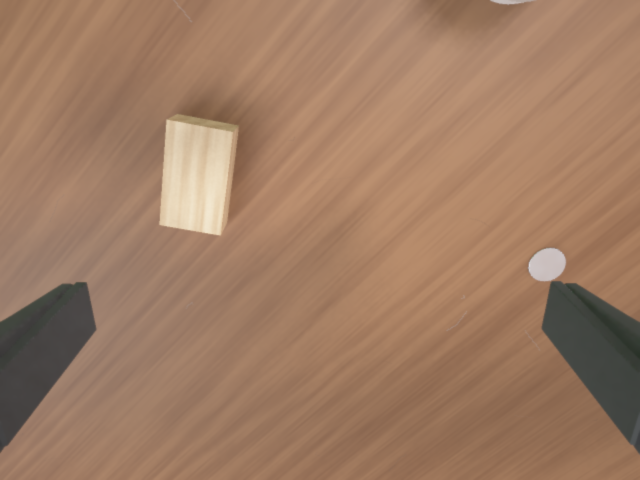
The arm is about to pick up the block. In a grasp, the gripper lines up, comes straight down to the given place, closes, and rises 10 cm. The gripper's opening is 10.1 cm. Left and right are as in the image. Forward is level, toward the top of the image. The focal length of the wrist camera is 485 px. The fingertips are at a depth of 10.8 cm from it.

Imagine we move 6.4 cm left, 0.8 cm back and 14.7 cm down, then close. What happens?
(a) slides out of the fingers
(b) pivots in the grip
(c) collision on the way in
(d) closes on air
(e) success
e

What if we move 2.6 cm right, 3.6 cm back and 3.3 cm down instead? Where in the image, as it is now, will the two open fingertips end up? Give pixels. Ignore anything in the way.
(240, 353) and (561, 353)

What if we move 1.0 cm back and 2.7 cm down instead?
(140, 287) and (497, 287)

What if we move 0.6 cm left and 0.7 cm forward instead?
(58, 276) and (523, 275)

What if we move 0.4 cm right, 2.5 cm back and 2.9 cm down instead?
(162, 330) and (502, 329)
